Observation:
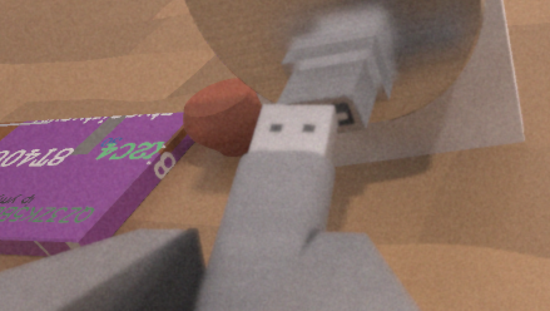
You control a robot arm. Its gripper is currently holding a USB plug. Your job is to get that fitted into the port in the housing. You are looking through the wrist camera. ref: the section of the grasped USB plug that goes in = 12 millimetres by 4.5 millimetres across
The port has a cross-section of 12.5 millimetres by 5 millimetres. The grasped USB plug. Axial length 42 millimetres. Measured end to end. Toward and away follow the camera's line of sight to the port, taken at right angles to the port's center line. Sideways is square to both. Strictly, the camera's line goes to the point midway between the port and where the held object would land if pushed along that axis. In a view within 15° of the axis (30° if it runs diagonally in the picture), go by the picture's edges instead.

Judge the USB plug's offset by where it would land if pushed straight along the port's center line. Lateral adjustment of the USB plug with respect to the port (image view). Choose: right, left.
Right
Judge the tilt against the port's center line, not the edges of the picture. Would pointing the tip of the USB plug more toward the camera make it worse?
Yes
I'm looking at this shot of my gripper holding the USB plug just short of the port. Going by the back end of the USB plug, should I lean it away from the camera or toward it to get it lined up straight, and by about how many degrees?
Toward the camera, 6°
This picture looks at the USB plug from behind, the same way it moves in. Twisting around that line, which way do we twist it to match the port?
Counterclockwise.
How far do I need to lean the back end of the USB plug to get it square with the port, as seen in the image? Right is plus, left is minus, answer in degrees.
-7°
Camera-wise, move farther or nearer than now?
Farther
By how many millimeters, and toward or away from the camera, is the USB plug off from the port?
7.3 mm toward the camera.
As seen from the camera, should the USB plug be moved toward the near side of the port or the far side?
far
